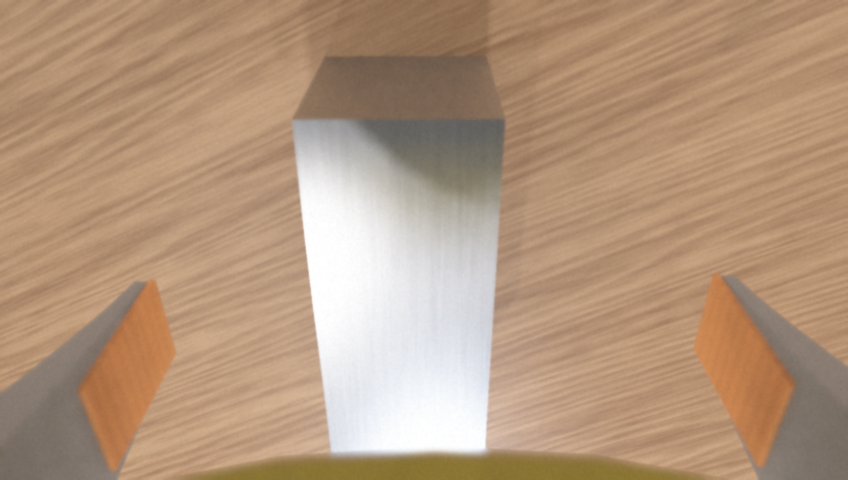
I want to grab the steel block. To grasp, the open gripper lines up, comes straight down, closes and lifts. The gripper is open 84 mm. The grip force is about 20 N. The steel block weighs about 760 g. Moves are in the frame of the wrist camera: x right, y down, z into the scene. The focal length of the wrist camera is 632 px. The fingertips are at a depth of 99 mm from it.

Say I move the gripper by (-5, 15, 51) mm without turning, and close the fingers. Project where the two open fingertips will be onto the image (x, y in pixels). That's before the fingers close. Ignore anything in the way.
(231, 355) and (584, 352)

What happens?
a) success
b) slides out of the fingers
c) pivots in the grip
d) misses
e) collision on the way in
a

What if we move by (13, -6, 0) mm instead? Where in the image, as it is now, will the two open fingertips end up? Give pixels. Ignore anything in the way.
(252, 280) and (788, 274)

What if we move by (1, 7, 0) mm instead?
(170, 360) and (705, 355)
